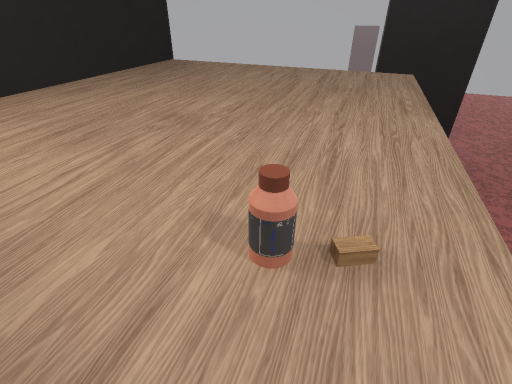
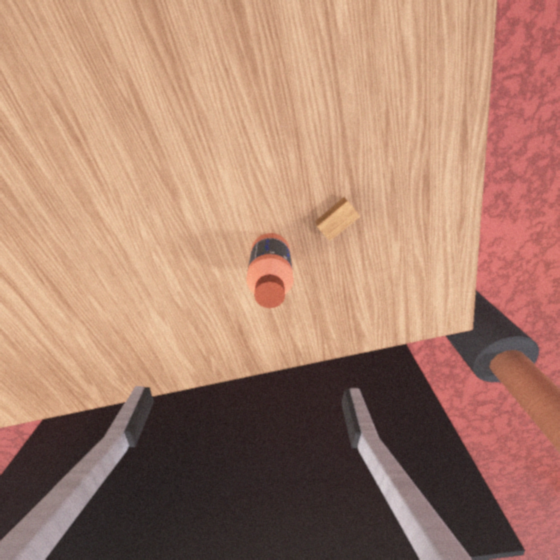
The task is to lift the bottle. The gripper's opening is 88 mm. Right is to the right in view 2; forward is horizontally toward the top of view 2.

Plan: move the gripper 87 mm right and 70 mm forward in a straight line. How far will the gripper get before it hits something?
All the way
